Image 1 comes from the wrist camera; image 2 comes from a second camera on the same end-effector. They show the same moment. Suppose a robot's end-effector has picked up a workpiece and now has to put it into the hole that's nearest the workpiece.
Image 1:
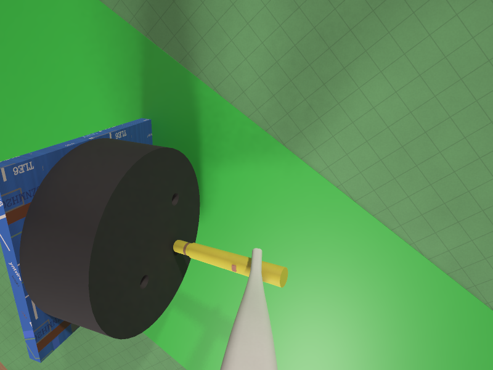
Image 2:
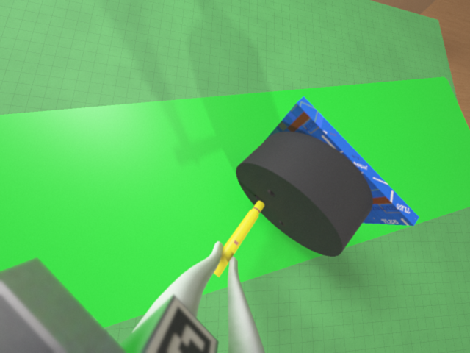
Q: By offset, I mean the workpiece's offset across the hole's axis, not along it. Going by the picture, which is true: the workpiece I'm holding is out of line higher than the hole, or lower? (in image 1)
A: higher
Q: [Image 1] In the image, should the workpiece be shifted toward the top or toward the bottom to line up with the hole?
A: Toward the bottom
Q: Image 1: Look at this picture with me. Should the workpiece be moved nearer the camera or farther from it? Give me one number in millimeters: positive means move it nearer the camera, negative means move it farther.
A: -5.8 mm
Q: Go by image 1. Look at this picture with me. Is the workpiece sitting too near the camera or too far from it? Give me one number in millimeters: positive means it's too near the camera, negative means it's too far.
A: +5.8 mm
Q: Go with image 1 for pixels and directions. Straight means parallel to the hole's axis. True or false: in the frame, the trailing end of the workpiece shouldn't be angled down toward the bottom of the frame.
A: True
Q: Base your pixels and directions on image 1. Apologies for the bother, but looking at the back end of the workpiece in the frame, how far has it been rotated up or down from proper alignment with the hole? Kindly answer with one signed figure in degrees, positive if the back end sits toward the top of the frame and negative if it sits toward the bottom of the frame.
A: -2°
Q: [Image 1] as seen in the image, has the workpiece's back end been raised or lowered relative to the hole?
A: it's been lowered.
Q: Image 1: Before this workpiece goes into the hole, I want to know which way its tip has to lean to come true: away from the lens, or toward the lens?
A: Toward the lens
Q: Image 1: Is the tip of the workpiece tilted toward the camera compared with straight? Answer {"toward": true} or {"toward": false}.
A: {"toward": false}
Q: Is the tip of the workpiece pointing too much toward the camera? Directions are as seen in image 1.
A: No
